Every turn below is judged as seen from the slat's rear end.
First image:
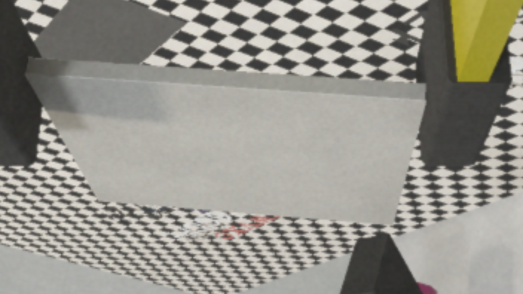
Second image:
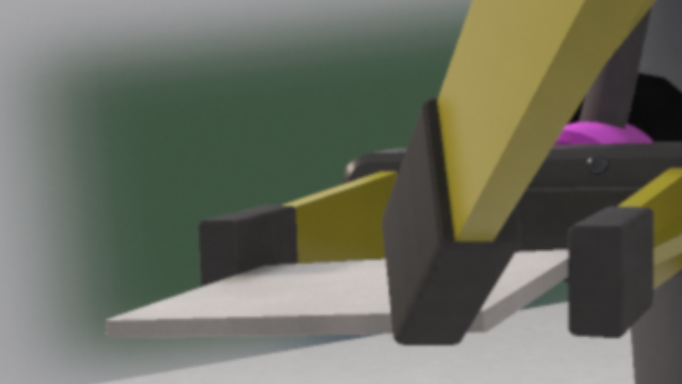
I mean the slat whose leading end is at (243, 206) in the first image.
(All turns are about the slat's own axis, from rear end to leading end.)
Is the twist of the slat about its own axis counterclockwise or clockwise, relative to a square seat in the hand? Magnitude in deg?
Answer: 5 degrees clockwise

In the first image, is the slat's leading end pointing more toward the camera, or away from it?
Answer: Away
